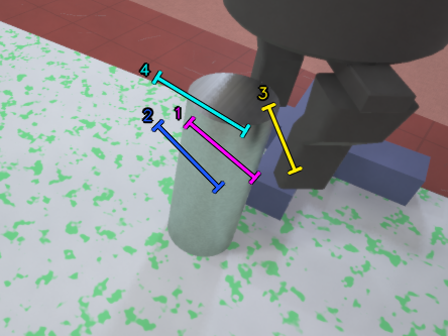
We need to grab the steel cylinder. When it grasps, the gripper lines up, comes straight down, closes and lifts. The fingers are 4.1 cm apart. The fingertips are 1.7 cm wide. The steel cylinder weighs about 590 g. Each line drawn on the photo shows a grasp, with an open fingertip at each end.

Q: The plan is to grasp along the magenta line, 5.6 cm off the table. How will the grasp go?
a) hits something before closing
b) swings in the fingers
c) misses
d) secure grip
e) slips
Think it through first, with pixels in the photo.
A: Open fingertips: (189, 122) and (254, 177)
Way in: clear.
The fingers overlap it by 2.7 cm from their tips.
Width at the pads: 3.3 cm
Once gripped, the pads press on it head-on.
Weight: about 590 g
Center of mass: (214, 173), 0.0 cm horizontally from the middle of where it's gripped
The pads can hold that.
Answer: d
